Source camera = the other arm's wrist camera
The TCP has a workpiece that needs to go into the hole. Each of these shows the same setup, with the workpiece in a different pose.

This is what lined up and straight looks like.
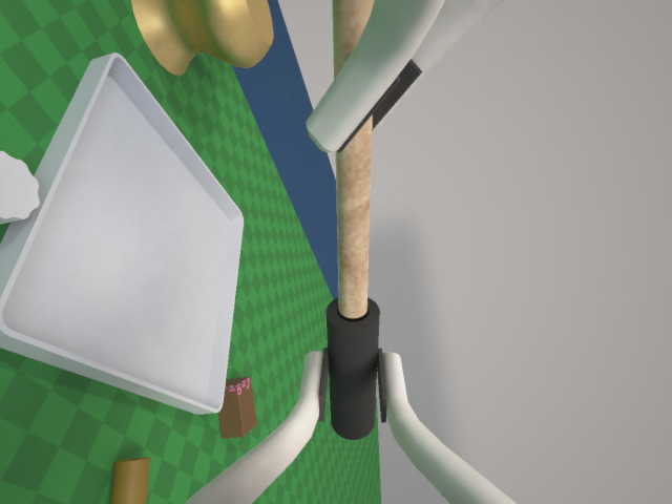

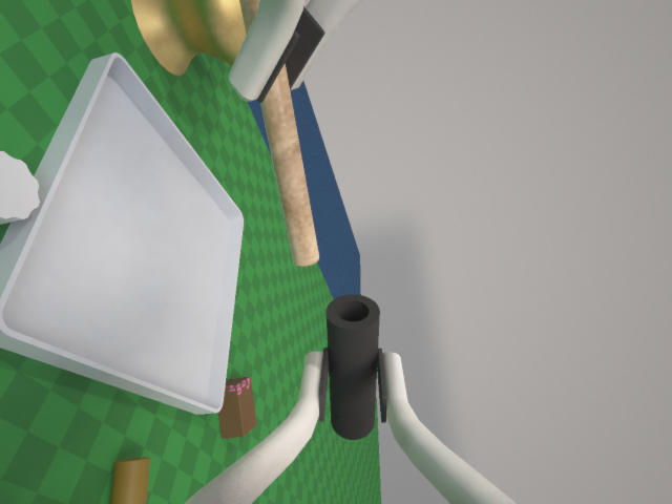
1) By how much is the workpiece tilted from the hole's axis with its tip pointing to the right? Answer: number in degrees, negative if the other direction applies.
7
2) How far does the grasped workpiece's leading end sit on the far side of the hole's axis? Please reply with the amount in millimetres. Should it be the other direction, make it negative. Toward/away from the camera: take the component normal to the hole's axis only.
12.9
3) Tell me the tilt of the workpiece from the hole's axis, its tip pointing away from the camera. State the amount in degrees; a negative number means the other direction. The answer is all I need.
-8
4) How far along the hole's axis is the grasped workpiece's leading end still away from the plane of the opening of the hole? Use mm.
7.1 mm

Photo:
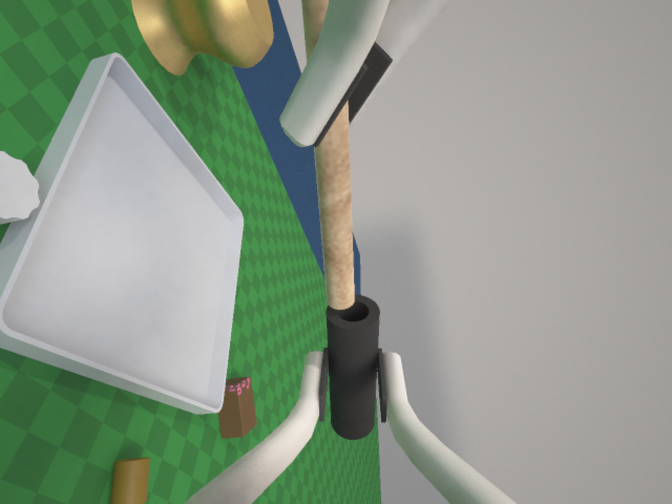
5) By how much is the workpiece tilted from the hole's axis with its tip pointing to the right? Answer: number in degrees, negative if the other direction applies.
2
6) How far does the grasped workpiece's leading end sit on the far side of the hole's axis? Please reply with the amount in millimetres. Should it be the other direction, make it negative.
2.3
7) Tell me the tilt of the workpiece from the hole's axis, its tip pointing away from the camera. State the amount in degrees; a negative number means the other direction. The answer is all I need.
3
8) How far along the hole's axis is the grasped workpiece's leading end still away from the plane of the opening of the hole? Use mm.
1.2 mm

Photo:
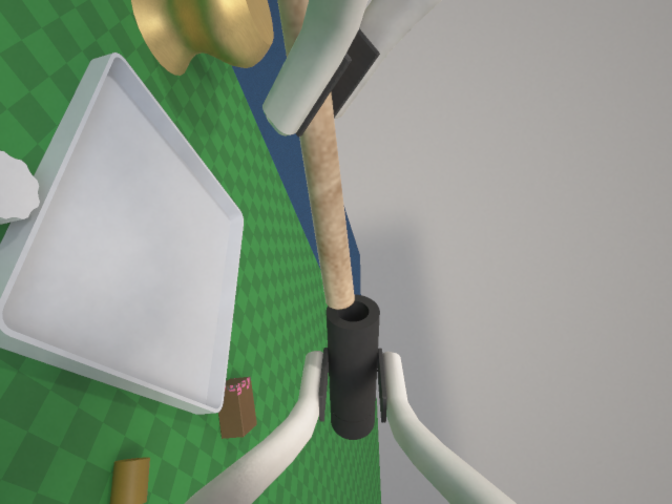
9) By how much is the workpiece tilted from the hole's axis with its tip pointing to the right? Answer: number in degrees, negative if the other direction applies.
5
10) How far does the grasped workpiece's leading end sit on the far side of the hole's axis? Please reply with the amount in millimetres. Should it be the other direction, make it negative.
-0.8
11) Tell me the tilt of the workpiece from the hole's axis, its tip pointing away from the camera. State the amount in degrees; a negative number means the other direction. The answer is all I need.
-1
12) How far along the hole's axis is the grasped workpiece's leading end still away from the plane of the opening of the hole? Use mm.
3.8 mm
